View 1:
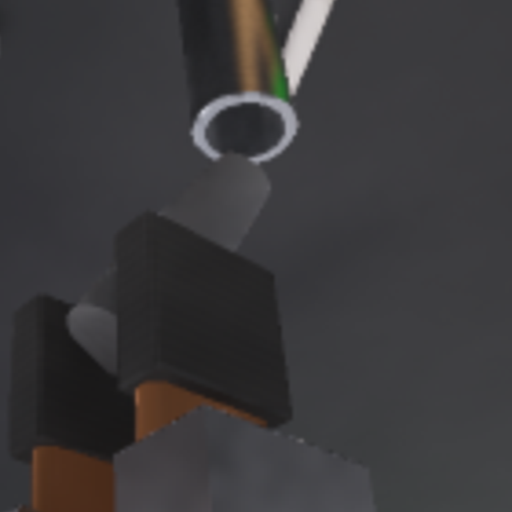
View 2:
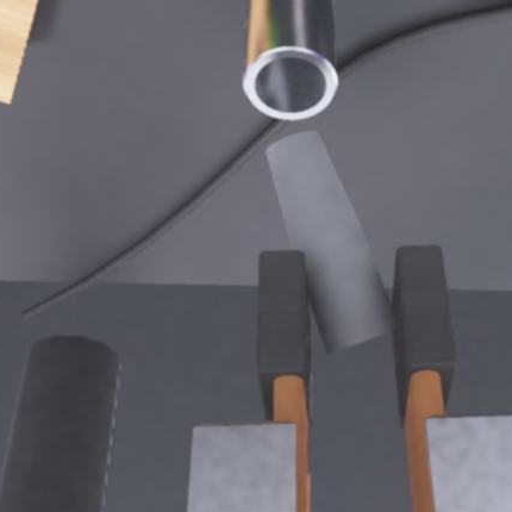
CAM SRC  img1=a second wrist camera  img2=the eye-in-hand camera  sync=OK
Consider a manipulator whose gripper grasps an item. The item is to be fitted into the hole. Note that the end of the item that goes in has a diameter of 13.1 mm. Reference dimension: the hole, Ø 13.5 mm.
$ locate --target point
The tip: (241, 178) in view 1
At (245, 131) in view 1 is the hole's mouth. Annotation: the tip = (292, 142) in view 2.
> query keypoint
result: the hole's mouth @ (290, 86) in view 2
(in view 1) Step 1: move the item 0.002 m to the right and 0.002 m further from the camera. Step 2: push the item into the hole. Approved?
Not yet. Swing the item's rear end 33° to the right and 12° further from the camera, pivoting on its tip. Then make that move, and slide it straight in.

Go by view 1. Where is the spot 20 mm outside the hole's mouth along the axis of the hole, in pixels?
(259, 226)

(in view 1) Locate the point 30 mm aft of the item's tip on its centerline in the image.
(140, 304)

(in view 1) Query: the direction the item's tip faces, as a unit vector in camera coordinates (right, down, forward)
[0.54, -0.65, 0.53]

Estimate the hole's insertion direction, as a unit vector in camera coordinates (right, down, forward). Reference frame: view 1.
[-0.03, -0.82, 0.57]

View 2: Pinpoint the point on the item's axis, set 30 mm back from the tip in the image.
(348, 298)

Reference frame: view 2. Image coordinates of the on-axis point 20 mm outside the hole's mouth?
(290, 165)

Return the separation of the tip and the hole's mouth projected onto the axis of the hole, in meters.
0.012 m

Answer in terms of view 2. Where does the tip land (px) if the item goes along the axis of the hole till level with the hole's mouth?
(291, 97)

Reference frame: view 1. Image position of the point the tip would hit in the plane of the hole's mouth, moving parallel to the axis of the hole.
(233, 124)

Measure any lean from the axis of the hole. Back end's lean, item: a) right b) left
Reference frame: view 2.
a

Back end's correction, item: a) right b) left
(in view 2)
b
